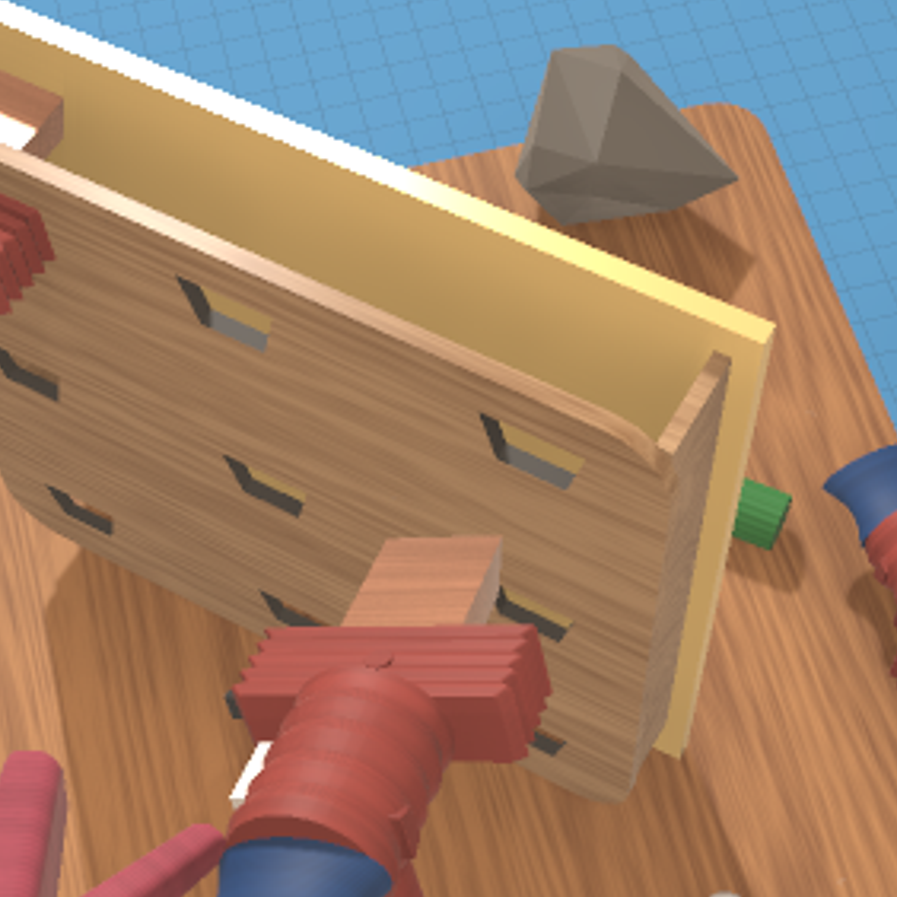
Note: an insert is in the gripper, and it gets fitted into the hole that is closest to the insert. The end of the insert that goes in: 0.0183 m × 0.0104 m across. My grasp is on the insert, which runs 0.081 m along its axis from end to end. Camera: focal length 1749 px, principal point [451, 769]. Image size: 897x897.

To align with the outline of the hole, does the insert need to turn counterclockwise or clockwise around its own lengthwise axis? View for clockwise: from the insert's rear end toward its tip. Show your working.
Across its tip, its midline runs from [400, 565] to [507, 563]
Matched to the hole, that would run from [398, 549] to [508, 579]
So it's rolled about 21° counterclockwise
Answer: clockwise

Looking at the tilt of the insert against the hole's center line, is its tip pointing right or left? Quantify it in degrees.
5° left

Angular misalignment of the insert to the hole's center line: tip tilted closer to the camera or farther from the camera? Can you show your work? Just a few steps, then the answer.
If it were straight, the insert would be seen about 64° from end-on
It's seen about 41° from end-on
Its rear end leans 64 - 41 = 23° closer to the camera, so its tip points farther from the camera
Answer: farther
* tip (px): [453, 564]
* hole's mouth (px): [531, 455]
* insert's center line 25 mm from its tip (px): [401, 670]
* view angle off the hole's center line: 60°
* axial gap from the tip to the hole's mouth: 24.1 mm
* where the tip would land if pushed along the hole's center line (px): [531, 445]
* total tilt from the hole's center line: 25°
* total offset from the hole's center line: 2.7 mm
